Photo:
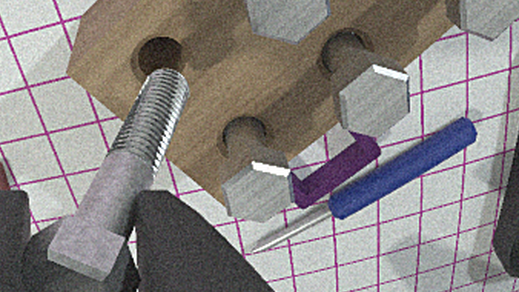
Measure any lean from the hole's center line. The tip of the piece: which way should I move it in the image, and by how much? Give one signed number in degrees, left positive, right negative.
15°
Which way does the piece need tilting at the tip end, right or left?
Left
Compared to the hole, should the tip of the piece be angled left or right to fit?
Left.
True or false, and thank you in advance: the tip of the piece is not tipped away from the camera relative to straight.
True
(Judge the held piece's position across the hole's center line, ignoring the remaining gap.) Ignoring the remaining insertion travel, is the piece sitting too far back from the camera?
Yes.
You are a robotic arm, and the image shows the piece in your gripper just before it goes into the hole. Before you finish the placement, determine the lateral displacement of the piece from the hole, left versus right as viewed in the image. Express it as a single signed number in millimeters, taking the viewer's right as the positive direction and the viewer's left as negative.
+1.0 mm
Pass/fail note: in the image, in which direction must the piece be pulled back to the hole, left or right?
Left
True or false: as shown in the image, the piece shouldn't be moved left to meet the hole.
False
